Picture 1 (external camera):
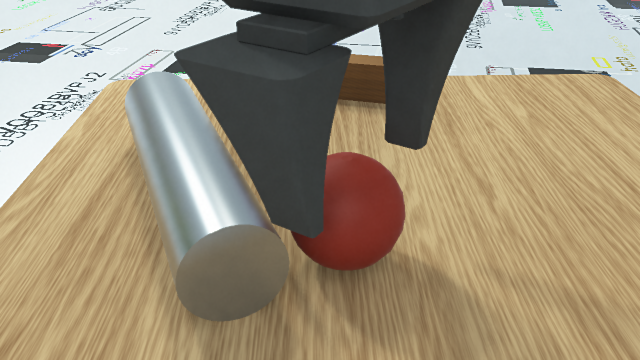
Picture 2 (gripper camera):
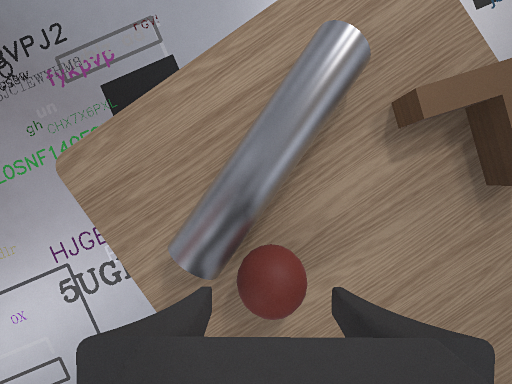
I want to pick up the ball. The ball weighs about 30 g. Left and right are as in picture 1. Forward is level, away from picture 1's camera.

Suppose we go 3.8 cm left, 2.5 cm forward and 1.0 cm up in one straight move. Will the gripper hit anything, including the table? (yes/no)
no
